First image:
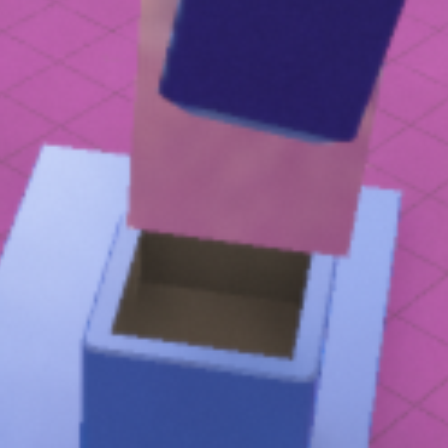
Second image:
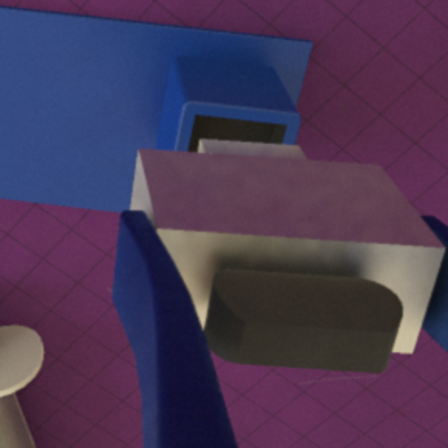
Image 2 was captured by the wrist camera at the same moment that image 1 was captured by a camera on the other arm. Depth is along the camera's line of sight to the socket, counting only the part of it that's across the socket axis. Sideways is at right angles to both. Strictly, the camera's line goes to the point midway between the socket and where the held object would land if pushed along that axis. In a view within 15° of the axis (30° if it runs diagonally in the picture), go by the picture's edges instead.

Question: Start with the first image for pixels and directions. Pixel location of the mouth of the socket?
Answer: (214, 288)
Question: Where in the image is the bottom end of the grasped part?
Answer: (253, 165)
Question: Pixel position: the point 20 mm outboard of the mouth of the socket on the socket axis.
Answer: (229, 118)
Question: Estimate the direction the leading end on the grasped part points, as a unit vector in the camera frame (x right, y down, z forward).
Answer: [-0.03, 0.66, 0.75]
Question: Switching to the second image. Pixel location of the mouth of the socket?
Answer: (231, 159)
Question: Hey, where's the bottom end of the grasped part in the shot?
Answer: (240, 183)
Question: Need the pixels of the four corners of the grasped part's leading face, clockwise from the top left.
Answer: (201, 139), (294, 145), (277, 226), (187, 220)
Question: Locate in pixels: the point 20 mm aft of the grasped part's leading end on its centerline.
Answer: (266, 241)
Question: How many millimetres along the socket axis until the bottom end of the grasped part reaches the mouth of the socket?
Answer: 14.3 mm
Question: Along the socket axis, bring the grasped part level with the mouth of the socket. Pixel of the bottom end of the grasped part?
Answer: (228, 148)
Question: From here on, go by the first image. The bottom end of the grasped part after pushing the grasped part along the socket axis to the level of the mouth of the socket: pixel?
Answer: (241, 284)
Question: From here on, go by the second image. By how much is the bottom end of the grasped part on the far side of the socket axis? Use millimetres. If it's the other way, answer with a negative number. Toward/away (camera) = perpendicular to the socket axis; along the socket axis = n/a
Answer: -2.8
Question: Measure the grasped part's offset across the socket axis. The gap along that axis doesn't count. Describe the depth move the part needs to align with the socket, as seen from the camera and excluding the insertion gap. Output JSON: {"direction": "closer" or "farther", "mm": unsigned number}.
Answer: {"direction": "farther", "mm": 2.8}
